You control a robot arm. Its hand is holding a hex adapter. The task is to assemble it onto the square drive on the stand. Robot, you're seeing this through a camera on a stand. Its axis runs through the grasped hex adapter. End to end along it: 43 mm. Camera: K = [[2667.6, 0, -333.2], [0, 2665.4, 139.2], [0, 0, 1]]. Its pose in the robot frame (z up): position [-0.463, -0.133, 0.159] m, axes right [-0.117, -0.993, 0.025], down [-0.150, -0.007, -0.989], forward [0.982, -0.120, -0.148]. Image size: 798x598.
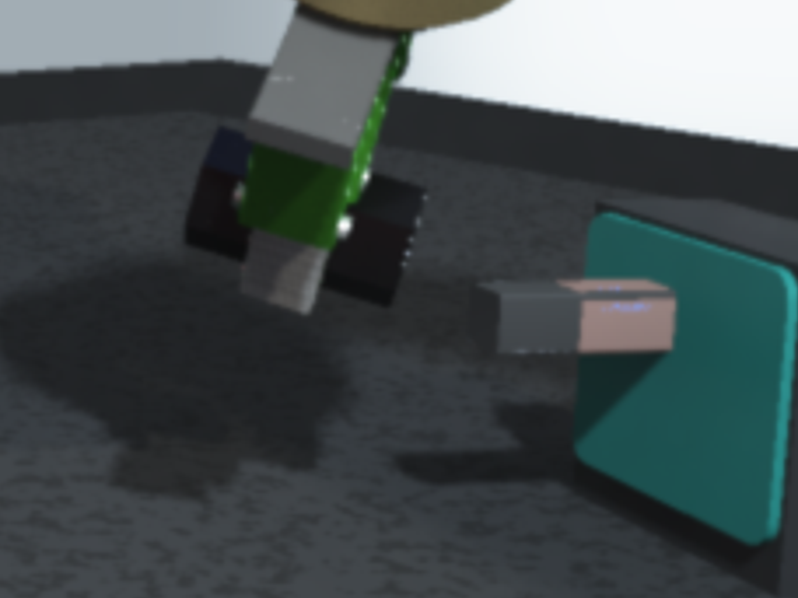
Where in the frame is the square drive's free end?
[483, 318]
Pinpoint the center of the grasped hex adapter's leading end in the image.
[409, 249]
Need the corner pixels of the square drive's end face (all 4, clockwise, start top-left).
[469, 281], [501, 294], [497, 356], [465, 342]
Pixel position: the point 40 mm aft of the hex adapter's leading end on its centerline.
[216, 189]
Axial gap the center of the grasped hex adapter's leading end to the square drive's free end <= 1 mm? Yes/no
no
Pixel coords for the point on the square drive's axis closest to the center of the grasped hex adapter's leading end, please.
[405, 320]
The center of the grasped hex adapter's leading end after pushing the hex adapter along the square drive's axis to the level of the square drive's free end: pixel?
[487, 248]
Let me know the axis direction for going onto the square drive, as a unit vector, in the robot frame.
[0.09, -1.00, 0.00]
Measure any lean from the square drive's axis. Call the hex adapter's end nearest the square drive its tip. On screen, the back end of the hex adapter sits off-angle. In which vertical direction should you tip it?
Down
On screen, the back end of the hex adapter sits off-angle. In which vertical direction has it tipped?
Up
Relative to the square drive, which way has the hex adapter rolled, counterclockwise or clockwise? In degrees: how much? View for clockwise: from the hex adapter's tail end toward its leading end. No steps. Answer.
clockwise, 35 degrees
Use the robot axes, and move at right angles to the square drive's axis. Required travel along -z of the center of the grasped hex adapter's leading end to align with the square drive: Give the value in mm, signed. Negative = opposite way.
14.6
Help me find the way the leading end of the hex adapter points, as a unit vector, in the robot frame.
[-0.43, -0.87, -0.23]
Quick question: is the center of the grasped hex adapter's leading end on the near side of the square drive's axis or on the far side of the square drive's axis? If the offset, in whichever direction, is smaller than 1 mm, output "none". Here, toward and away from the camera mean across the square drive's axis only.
near side
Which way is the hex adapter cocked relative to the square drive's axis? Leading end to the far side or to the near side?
near side
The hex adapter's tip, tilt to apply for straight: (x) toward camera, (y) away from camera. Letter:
y
